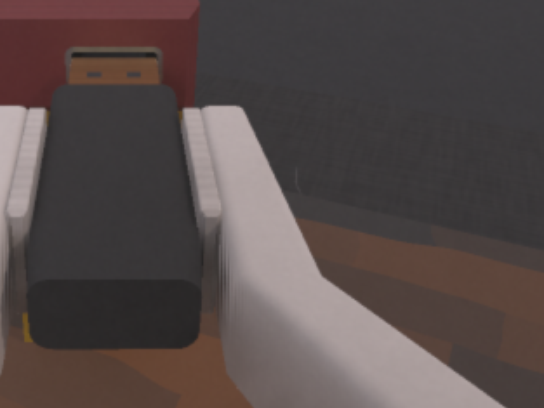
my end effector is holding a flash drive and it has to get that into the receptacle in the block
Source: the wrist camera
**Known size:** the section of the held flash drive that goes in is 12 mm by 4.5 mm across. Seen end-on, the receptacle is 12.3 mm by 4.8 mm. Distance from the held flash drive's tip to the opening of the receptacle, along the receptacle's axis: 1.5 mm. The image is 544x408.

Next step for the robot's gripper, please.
It's lined up and straight, so guide it straight in.
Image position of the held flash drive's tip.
(114, 71)
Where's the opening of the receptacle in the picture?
(114, 67)
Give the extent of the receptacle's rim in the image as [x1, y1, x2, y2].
[70, 52, 157, 82]
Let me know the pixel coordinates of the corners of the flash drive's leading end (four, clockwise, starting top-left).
(71, 57), (156, 57), (155, 86), (72, 86)
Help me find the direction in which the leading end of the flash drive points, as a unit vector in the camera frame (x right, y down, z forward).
[0.00, -0.47, 0.89]
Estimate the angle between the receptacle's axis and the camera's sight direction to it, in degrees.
24°
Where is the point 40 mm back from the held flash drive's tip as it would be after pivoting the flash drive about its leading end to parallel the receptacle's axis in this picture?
(113, 250)
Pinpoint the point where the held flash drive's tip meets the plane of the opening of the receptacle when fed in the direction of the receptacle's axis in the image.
(114, 67)
